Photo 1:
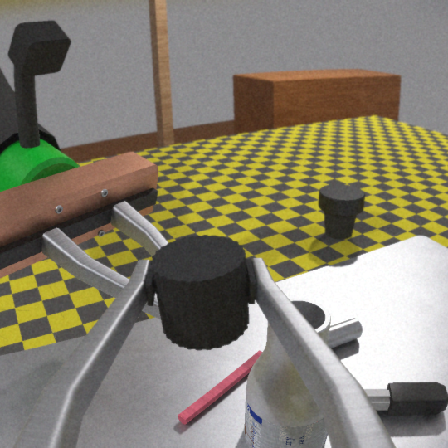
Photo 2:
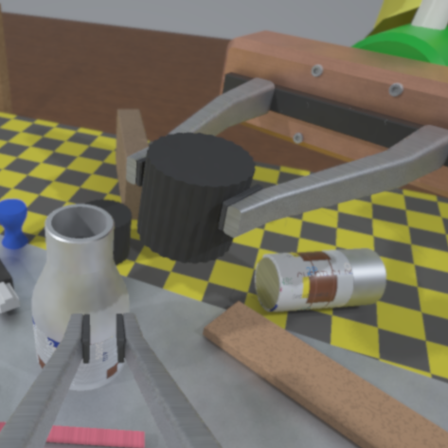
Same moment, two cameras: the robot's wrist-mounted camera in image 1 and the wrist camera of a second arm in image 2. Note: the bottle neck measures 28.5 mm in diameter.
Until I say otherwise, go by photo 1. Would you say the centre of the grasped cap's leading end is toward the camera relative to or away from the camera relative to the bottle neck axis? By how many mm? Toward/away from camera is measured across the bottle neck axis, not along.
Toward, 20.7 mm

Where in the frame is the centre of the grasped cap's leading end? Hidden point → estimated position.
[205, 322]

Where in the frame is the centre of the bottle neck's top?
[299, 315]

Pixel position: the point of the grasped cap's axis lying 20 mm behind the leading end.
[200, 279]

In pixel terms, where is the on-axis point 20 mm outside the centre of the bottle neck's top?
[303, 277]

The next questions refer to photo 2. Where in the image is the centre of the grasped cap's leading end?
[184, 231]

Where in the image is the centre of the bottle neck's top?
[79, 221]

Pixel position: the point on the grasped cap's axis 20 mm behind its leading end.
[194, 184]

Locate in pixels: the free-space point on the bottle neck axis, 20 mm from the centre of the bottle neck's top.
[78, 178]

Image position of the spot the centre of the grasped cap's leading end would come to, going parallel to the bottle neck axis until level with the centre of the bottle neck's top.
[180, 255]

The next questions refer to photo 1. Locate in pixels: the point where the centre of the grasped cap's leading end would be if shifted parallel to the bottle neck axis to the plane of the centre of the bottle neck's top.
[206, 343]

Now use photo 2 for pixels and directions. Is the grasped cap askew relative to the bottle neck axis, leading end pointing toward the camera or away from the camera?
Away

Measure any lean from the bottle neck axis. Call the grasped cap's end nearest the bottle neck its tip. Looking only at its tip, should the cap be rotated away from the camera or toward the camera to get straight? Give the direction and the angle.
Toward the camera, 3°

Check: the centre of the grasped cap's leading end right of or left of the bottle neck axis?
Right

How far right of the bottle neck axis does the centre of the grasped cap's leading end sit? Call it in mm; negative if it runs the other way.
40.4
